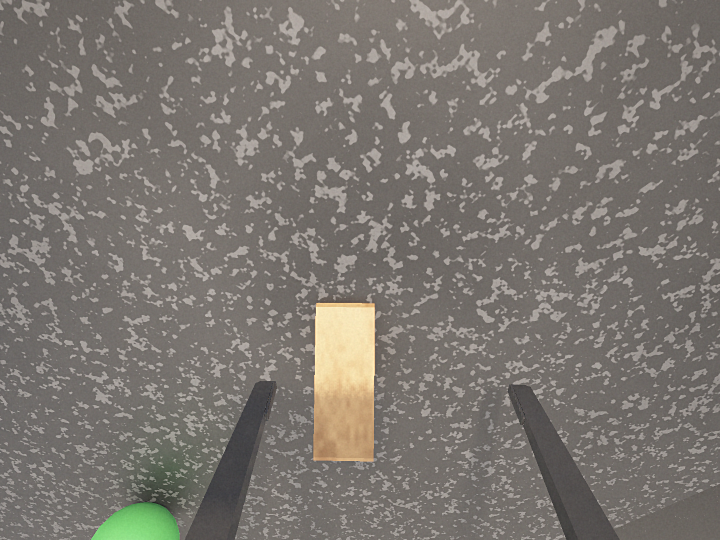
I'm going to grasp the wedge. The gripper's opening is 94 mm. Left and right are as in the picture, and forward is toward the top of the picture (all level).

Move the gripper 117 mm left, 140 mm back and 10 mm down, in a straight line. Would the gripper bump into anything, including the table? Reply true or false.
true

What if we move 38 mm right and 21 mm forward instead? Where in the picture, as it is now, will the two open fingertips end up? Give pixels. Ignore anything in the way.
(371, 345) and (622, 348)
